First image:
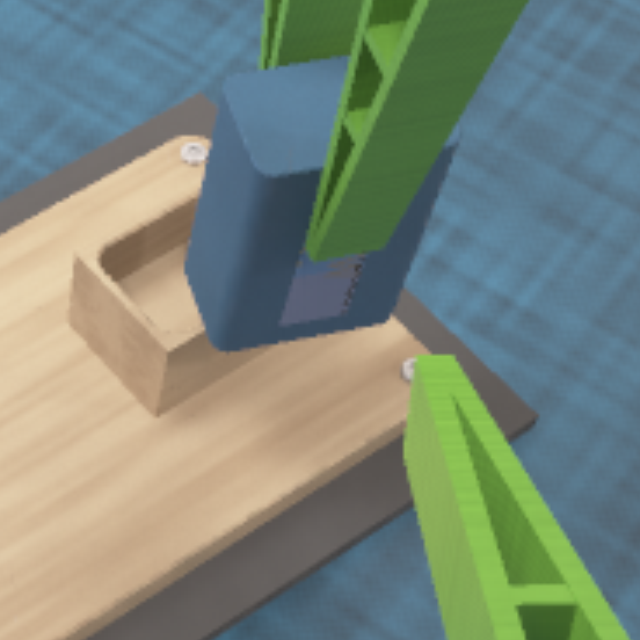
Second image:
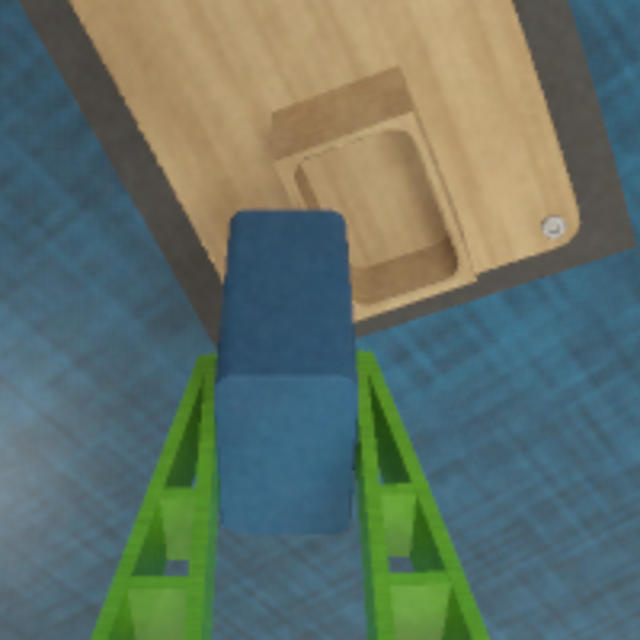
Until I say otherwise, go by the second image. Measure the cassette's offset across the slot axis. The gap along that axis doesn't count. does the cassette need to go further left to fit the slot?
no
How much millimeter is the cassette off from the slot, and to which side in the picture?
15.6 mm to the left
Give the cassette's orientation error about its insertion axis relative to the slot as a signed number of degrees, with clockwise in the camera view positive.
22°
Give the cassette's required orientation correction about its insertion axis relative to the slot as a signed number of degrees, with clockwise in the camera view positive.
-22°
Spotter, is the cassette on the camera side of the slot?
No
